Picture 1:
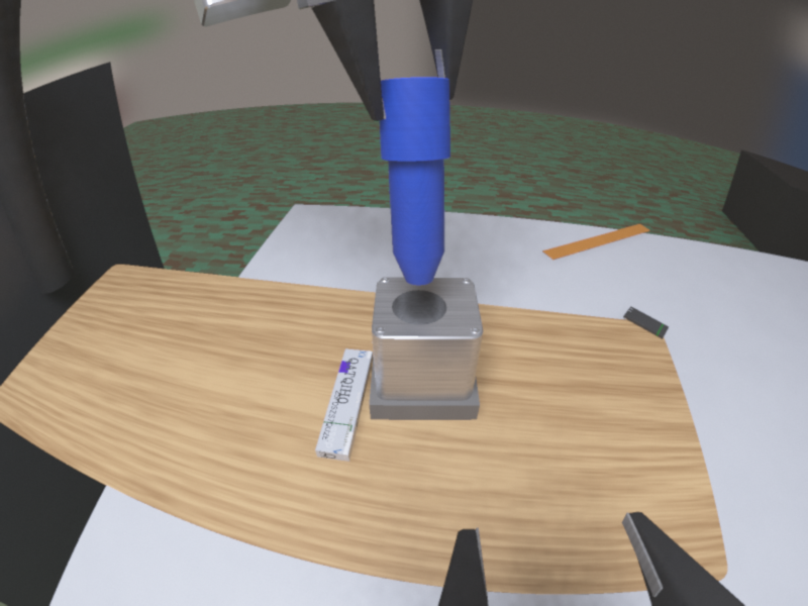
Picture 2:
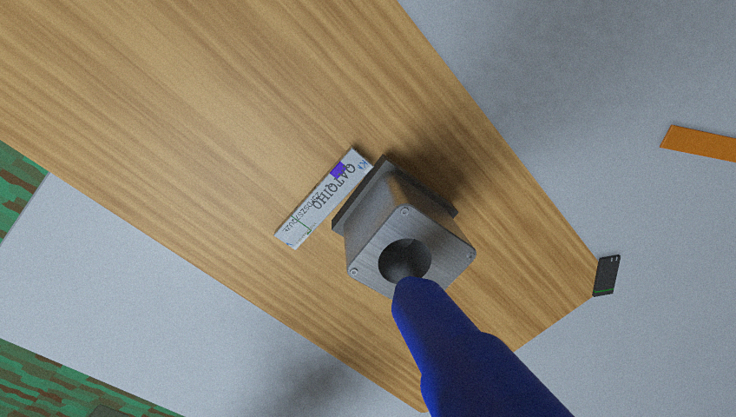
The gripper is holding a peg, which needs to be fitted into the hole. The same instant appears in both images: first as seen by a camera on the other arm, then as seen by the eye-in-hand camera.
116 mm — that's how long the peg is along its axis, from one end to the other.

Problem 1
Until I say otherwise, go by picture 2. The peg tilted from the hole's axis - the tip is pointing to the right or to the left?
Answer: left
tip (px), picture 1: (419, 279)
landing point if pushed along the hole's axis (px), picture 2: (400, 266)
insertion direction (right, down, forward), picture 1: [0.00, 0.79, 0.61]
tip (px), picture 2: (408, 289)
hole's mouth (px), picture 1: (419, 306)
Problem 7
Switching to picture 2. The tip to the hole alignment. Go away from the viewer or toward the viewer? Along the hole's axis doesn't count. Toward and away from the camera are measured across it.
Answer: toward
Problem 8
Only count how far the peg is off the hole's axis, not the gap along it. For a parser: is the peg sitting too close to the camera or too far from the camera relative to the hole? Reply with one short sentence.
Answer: It is too far from the camera.
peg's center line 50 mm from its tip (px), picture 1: (417, 197)
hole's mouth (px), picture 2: (405, 262)
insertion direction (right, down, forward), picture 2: [-0.11, -0.42, 0.90]
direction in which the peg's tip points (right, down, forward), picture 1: [0.04, 0.90, 0.43]
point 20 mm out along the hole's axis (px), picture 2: (411, 280)
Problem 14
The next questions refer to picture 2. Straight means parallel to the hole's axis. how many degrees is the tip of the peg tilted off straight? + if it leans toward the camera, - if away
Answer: -9°
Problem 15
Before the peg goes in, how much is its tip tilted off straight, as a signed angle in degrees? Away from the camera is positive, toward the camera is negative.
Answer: +9°
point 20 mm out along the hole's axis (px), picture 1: (420, 281)
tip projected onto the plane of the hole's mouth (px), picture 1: (418, 310)
